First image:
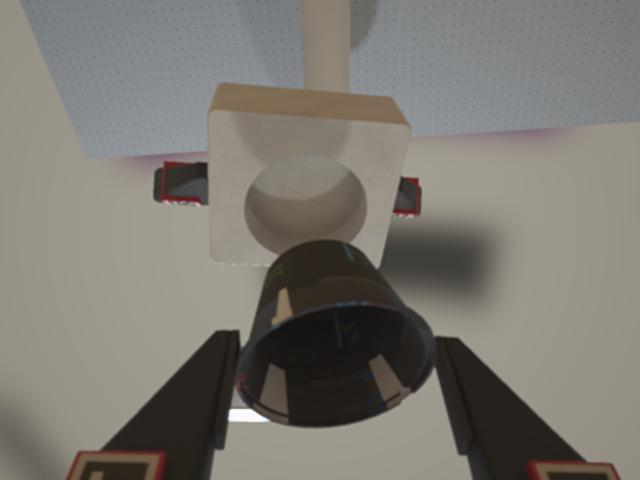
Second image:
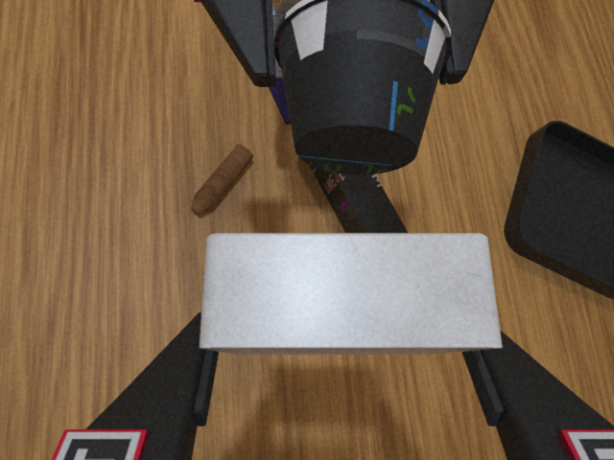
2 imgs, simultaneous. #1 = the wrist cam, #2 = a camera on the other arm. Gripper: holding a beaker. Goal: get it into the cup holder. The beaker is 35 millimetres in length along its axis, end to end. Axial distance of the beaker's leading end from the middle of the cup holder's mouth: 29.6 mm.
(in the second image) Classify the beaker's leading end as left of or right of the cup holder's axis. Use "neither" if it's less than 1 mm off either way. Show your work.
Leading end at x=355, y=153, cup holder at x=343, y=258
Gap along the axis ≈ 29.6 mm
Pushed straight in, it lands at x=359, y=251
Its miss has a component of 15.7 px right
Scale that way ≈ 3.6 px/mm
Offset = 15.7 / 3.6 = 4.4 mm
Answer: right
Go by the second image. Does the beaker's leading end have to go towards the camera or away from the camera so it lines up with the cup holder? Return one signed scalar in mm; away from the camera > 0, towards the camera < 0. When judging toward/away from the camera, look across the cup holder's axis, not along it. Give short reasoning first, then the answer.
The second image: leading end at x=355, y=153, cup holder at x=343, y=258
The first image: leading end at x=319, y=282, cup holder at x=306, y=211
Let g be the gap along the axis, d the offset away from the second image's camera, and s the offset to the right in the second image
s ≈ 4.4 mm
In the second image it looks 30.6 mm out along the axis: 0.97 g - 0.22 d = 30.6
In the first image it looks 23.0 mm out along the axis: 0.53 g - 0.81 d + 0.25 s = 23.0
Solving: g = 29.8 mm, d = -7.5 mm
Answer: 7.5
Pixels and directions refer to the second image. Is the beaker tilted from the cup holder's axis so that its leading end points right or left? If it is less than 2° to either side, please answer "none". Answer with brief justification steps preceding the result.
Leading end at x=355, y=153
30 mm back along its center line: x=359, y=63
If it were straight, that would be at x=351, y=66
The difference has a component of 8.4 px right
At about 3.26 px/mm, that's 8.4 / 3.26 = 2.6 mm
Its rear end leans asin(2.6 / 30) = 5° that way, so its leading end points left
Answer: left
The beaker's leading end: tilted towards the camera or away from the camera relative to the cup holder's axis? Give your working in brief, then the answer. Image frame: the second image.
Leading end at x=355, y=153
30 mm back along its center line: x=359, y=63
If it were straight, that would be at x=351, y=66
The difference has a component of 2.7 px towards the camera
At about 2.03 px/mm, that's 2.7 / 2.03 = 1.3 mm
Its rear end leans asin(1.3 / 30) = 2° that way, so its leading end points away from the camera
Answer: away
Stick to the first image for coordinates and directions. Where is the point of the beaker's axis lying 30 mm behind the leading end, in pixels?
x=335, y=359
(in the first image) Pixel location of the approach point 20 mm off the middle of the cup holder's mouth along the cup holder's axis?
x=309, y=243
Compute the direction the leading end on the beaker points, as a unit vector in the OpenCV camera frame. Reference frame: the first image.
[-0.14, -0.61, 0.78]
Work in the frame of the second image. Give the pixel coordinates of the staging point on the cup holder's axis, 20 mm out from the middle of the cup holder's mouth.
x=341, y=193
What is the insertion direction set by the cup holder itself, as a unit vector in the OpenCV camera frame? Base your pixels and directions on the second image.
[0.00, 0.95, -0.31]
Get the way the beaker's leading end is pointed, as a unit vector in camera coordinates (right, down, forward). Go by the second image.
[-0.08, 0.96, -0.26]
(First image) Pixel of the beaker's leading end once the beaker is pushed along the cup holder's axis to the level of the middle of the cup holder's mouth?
x=313, y=229
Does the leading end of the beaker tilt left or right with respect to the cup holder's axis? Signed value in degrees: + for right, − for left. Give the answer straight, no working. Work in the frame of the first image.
-4
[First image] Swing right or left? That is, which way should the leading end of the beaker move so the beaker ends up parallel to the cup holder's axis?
right
